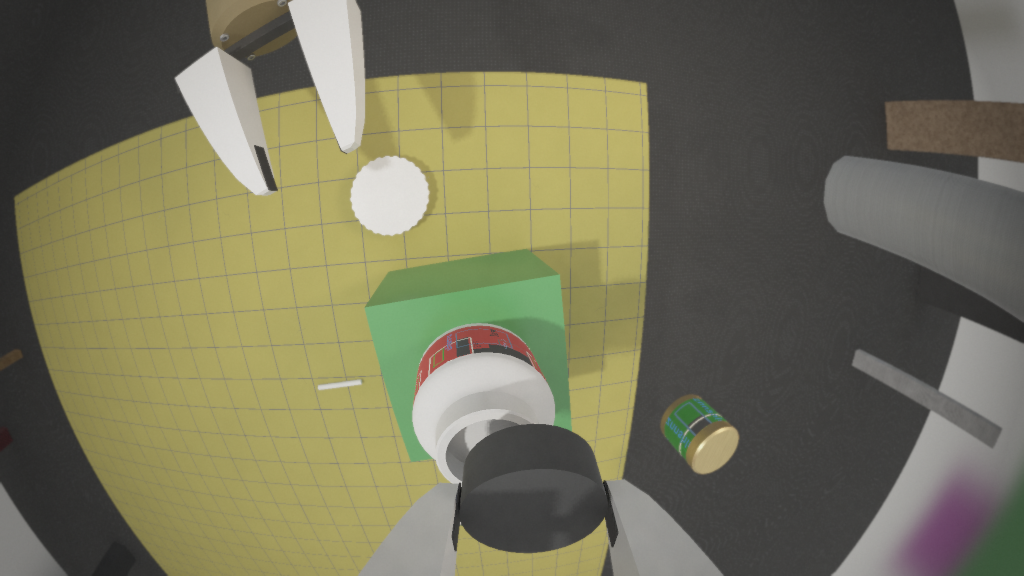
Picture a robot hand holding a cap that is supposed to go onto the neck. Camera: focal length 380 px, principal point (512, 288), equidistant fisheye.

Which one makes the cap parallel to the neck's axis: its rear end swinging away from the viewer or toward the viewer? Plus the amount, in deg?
3° toward

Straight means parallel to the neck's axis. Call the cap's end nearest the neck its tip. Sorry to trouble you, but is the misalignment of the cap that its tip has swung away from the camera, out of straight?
No

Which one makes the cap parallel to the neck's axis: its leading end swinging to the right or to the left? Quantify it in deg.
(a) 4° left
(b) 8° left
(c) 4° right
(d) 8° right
b

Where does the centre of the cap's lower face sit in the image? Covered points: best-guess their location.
(530, 472)

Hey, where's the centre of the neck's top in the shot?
(491, 456)

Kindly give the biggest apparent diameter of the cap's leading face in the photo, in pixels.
132

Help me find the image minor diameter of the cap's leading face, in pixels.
87

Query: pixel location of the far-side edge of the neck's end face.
(501, 491)

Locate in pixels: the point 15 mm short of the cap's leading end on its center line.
(532, 501)

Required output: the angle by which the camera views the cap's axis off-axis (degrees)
48

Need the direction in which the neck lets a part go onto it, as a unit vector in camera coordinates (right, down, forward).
[-0.16, -0.26, 0.95]

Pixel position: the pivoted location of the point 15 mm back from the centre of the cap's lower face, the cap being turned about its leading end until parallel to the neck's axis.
(538, 499)

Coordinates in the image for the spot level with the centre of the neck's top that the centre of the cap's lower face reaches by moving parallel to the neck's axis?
(523, 452)

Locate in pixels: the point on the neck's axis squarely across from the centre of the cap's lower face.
(495, 477)
